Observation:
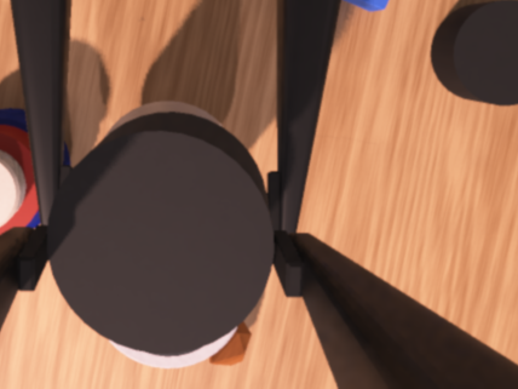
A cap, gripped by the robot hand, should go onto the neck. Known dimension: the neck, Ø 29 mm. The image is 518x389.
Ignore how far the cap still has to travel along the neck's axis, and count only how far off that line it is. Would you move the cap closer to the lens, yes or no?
No

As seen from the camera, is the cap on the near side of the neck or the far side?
near

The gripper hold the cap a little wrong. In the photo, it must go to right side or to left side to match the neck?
Left side

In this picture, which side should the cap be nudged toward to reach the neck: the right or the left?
It should be nudged toward the left.

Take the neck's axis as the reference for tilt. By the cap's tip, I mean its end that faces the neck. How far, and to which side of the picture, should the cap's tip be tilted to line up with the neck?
5° to the left

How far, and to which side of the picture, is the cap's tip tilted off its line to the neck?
5° to the right

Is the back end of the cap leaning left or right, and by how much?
Left, 5°
